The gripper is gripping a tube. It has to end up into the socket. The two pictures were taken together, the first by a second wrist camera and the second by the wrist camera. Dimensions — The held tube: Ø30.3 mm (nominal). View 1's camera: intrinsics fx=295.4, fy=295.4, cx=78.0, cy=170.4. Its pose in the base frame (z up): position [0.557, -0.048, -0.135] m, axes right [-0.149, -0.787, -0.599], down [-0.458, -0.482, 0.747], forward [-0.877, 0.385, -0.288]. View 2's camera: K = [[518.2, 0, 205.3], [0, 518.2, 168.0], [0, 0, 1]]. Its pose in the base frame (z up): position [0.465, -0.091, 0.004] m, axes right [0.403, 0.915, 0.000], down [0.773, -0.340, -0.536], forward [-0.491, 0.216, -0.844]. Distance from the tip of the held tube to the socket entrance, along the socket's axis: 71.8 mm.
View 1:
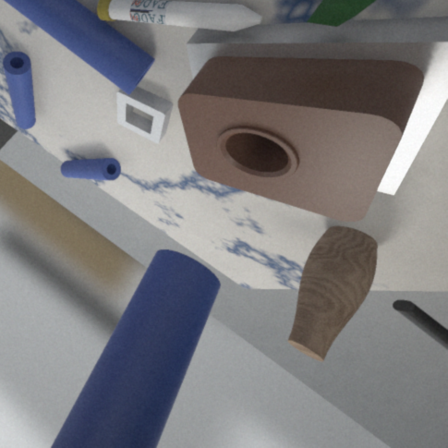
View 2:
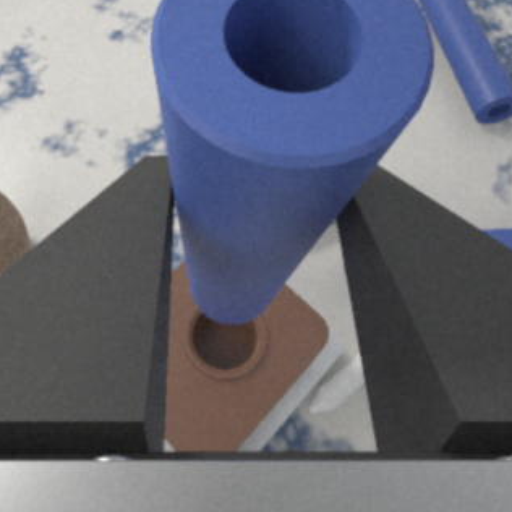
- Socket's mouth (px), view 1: (253,155)
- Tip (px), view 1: (186,270)
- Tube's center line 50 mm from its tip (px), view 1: (134,379)
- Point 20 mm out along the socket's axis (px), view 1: (236,184)
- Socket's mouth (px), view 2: (224,334)
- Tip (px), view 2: (231,279)
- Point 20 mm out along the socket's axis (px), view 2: (226,322)
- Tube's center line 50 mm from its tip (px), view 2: (240,243)
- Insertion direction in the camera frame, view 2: [0.00, 0.54, 0.84]
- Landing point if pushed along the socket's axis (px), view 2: (225,334)
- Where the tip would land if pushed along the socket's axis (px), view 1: (253,155)

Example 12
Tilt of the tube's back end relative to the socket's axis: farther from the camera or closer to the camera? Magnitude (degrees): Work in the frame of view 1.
Closer, 9 degrees

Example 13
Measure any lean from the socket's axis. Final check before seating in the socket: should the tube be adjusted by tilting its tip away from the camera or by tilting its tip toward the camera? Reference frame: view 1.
It should be adjusted by tilting its tip 9° toward the camera.

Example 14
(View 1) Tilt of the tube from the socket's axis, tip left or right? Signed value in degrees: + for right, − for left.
-4

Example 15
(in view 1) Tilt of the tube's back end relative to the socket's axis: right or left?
Right

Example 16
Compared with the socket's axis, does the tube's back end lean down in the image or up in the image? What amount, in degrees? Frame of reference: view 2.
Down, 10 degrees

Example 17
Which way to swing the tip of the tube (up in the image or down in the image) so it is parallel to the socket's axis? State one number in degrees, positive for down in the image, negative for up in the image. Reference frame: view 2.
10
